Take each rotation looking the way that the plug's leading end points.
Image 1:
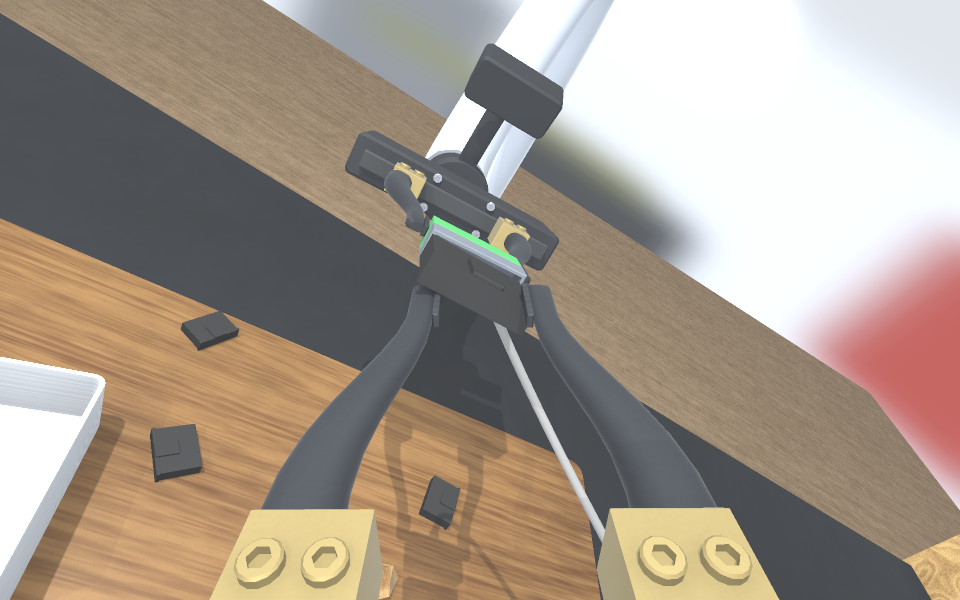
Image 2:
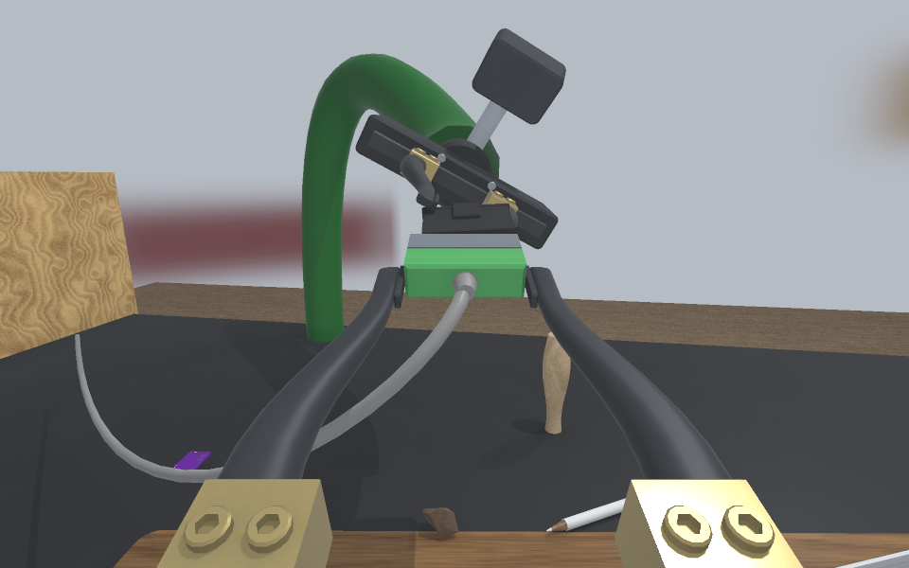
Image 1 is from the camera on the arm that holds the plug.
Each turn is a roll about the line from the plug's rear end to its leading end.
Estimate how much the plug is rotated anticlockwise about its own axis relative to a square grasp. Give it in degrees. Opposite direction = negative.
-31
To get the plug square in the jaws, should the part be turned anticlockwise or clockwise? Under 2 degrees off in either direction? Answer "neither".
anticlockwise
